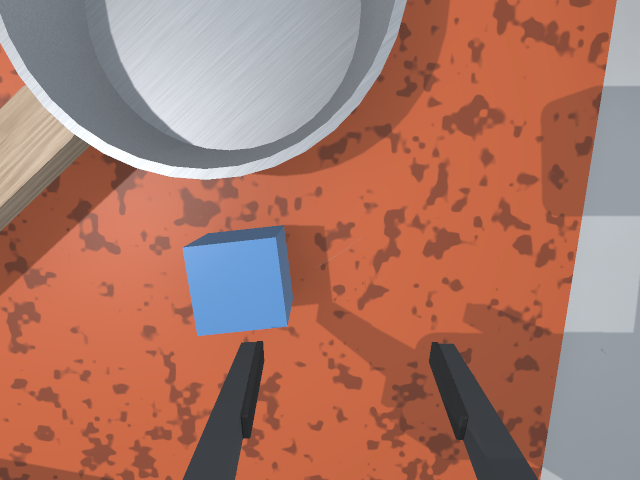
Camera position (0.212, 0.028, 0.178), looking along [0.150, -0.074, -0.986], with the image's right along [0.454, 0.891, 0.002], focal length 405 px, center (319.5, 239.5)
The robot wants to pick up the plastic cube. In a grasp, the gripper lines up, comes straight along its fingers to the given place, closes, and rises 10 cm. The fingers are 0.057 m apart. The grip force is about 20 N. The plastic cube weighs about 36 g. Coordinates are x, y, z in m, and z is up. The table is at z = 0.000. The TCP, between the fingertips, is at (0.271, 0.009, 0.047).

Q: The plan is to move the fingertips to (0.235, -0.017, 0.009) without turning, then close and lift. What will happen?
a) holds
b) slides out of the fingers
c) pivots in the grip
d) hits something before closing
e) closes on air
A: a
